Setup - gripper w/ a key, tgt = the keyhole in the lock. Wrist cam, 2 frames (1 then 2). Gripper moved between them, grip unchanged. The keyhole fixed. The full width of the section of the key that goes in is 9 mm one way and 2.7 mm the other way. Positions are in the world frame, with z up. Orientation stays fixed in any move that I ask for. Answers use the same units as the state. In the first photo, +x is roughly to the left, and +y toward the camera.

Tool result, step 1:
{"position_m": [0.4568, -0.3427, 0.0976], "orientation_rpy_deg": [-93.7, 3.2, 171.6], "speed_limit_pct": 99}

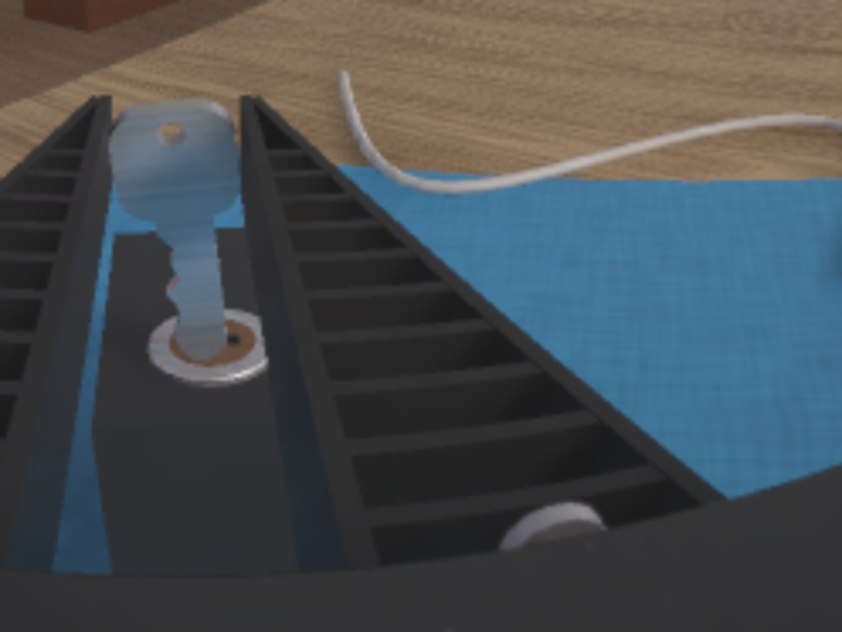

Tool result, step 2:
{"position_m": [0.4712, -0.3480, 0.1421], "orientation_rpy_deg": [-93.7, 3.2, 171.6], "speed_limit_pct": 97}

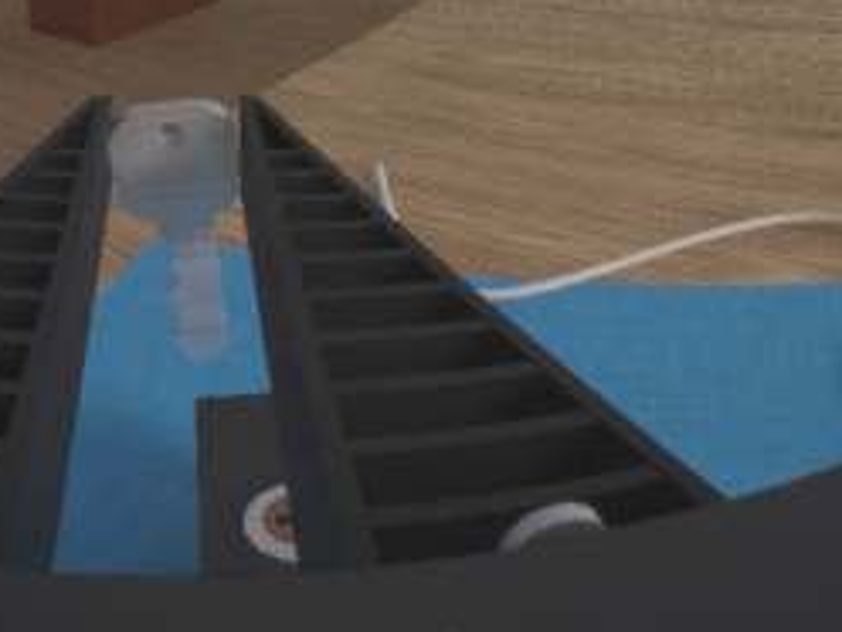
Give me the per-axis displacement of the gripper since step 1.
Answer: [0.0144, -0.0053, 0.0445]

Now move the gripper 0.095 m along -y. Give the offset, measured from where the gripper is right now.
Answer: [0.0000, -0.0950, 0.0000]
